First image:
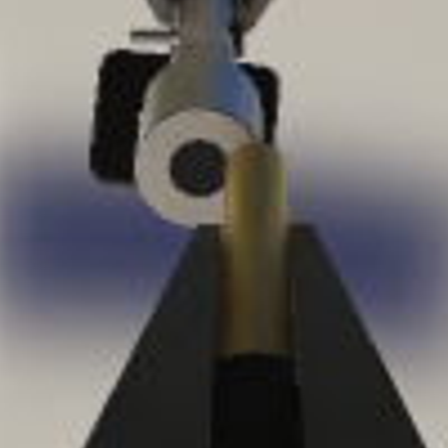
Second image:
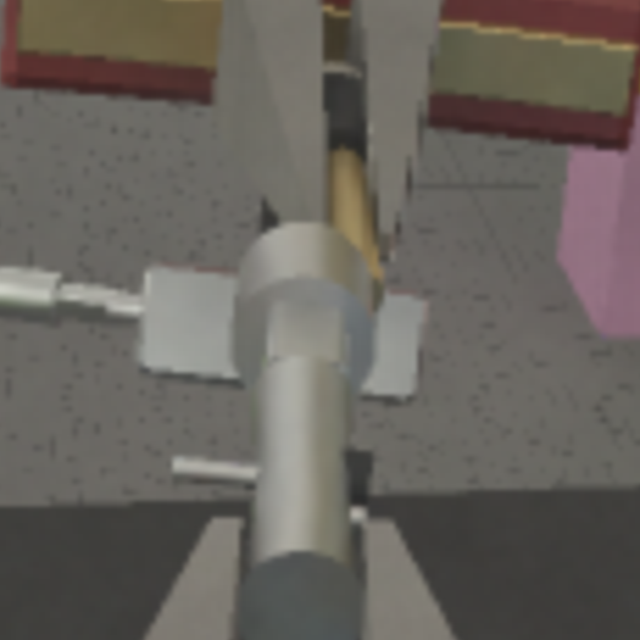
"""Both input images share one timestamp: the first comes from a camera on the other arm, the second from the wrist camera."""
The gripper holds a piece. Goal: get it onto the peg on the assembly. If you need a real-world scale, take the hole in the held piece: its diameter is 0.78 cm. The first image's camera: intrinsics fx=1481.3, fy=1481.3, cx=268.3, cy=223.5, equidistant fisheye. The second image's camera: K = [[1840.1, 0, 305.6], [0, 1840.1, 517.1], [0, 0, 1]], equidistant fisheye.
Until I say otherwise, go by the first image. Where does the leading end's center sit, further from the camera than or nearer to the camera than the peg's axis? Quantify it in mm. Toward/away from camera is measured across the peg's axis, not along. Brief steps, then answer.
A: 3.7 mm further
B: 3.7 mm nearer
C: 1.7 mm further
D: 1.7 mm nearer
Leading end at (199, 168), peg at (256, 169)
Gap along the axis ≈ 7.6 mm
Pushed straight on, it lands at (197, 194)
Its miss has a component of 28.1 px further from the camera
Scale that way ≈ 7.65 px/mm
Offset = 28.1 / 7.65 = 3.7 mm
Answer: A
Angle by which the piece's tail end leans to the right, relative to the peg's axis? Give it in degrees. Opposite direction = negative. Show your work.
Leading end at (199, 168)
50 mm back along its center line: (204, 50)
If it were straight, that would be at (211, 39)
The difference has a component of 6.2 px to the left
At about 6.42 px/mm, that's 6.2 / 6.42 = 1.0 mm
Its tail end leans asin(1.0 / 50) = 1° that way, so its leading end points to the right
Answer: -1
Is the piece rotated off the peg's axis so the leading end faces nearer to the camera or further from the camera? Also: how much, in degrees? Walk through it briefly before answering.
Leading end at (199, 168)
50 mm back along its center line: (204, 50)
If it were straight, that would be at (211, 39)
The difference has a component of 10.4 px further from the camera
At about 6.06 px/mm, that's 10.4 / 6.06 = 1.7 mm
Its tail end leans asin(1.7 / 50) = 2° that way, so its leading end points nearer to the camera
Answer: nearer, 2°
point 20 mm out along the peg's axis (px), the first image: (256, 107)
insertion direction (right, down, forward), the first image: [0.01, 0.44, -0.90]
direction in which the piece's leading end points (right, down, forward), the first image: [0.03, 0.41, -0.91]
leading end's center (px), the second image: (303, 285)
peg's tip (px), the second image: (355, 294)
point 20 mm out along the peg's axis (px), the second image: (362, 356)
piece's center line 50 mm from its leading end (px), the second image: (302, 451)
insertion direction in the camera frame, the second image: [-0.02, -0.47, 0.88]
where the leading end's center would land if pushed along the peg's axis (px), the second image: (303, 263)
